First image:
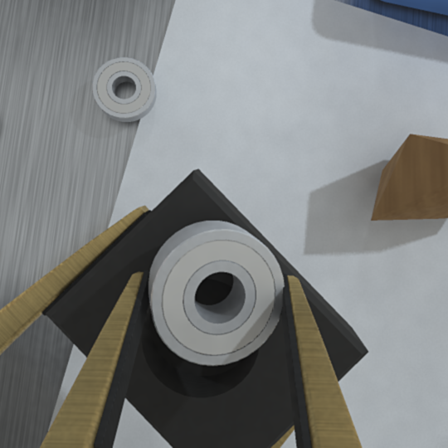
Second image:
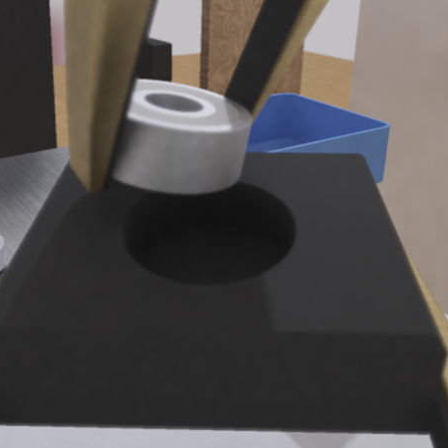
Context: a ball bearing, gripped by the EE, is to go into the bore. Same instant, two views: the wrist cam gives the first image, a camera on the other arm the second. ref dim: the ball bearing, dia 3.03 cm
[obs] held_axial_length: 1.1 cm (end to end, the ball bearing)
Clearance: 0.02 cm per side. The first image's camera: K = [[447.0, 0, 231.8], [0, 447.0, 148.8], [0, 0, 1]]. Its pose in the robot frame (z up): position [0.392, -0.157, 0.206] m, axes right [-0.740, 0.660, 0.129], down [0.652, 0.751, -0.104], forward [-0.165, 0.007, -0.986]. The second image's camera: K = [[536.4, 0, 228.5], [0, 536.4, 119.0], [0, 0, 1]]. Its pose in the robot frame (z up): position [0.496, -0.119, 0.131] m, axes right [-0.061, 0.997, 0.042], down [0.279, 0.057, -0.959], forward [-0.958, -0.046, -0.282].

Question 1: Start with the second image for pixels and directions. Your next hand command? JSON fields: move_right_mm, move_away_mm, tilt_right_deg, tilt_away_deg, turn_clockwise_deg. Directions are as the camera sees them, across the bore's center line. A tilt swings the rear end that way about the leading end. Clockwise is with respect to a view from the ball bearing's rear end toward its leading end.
{"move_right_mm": 8.0, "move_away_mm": -14.1, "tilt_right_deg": -12, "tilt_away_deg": -7, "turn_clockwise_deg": 0}
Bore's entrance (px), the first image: (200, 337)
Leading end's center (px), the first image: (210, 281)
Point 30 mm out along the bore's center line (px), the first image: (189, 401)
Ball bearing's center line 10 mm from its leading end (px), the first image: (218, 295)
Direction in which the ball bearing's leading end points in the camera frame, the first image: [-0.23, -0.01, 0.97]
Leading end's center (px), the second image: (164, 157)
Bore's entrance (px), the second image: (209, 224)
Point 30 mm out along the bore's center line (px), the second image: (208, 63)
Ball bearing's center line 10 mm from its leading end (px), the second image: (173, 109)
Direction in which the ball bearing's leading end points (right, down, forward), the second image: [-0.20, 0.94, 0.29]
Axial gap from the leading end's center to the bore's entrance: 5.9 mm
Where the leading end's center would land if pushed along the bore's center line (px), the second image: (165, 183)
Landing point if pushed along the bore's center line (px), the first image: (211, 275)
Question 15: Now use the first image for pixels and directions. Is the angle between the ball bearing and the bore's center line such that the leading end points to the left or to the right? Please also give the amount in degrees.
13.7 degrees left
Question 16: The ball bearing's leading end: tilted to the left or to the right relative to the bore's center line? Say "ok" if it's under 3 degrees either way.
Left
